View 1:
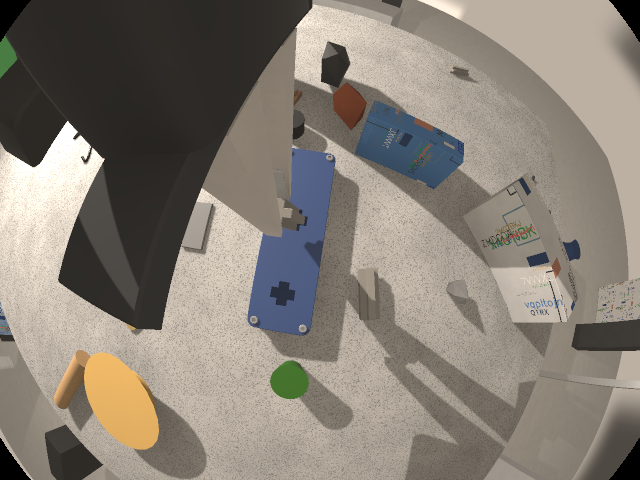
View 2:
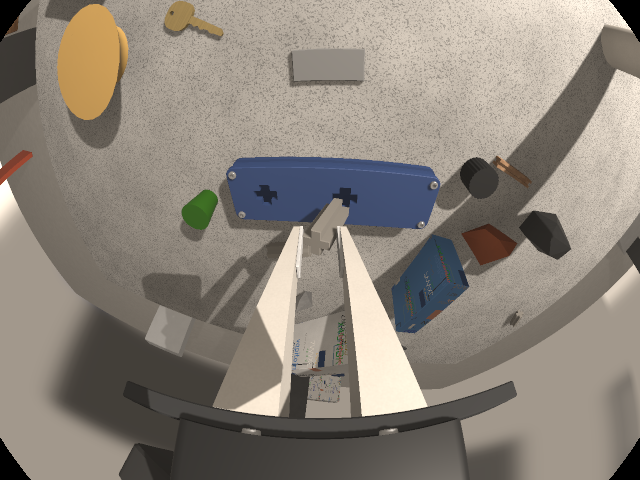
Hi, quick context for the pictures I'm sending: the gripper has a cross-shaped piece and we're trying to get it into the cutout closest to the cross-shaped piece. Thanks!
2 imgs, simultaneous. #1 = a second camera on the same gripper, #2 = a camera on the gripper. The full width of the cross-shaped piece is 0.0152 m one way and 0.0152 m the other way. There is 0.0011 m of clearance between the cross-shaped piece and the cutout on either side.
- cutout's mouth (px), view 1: (295, 219)
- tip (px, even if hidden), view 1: (294, 219)
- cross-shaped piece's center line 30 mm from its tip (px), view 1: (283, 214)
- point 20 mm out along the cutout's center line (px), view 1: (295, 209)
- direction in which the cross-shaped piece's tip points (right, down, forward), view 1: [0.10, 0.01, 0.99]
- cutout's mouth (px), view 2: (344, 198)
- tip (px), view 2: (337, 208)
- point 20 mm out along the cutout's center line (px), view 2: (344, 216)
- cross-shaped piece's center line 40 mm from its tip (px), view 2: (315, 243)
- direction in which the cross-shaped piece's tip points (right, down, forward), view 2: [0.35, -0.55, 0.76]
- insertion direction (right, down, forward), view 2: [0.09, -0.69, 0.72]
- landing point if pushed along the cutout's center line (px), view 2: (338, 198)
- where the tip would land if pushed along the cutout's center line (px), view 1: (294, 225)

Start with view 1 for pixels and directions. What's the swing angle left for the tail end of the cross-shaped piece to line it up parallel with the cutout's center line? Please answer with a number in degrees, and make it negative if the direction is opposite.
-11

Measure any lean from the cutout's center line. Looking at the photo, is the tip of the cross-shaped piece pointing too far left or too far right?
It's pointing too far right.

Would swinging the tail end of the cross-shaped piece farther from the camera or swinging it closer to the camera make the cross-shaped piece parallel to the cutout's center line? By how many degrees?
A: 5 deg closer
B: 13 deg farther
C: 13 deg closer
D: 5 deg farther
B

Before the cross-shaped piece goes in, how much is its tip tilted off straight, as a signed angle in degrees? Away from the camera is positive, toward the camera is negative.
+13°

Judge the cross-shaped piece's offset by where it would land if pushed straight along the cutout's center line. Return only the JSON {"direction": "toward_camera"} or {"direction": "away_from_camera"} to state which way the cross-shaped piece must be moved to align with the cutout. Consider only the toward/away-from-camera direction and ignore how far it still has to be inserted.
{"direction": "away_from_camera"}

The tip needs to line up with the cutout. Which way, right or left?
right

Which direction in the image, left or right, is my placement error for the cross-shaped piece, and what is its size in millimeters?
Left, 1.2 mm

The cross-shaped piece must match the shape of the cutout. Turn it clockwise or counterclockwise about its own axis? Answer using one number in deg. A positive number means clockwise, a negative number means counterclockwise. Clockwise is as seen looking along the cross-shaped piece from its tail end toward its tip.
0

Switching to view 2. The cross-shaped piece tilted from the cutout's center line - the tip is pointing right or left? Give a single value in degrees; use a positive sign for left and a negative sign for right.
-15

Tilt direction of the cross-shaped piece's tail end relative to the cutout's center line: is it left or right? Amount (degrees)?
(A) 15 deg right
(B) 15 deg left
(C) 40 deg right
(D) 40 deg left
B

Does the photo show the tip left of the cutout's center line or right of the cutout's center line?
left

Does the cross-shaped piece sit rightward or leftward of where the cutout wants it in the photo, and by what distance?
Leftward, 4.5 mm
